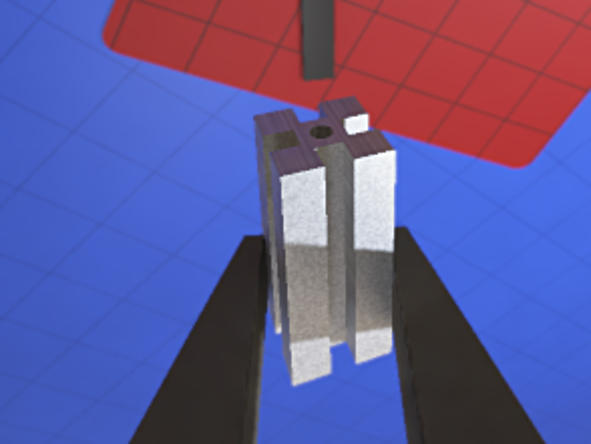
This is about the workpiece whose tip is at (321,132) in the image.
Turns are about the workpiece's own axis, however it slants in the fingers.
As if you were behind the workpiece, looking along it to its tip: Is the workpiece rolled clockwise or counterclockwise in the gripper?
clockwise

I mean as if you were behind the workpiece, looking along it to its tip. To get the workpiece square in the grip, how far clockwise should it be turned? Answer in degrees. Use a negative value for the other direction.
-17

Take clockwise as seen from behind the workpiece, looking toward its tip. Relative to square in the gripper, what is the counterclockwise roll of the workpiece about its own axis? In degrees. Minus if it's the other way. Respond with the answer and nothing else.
-17
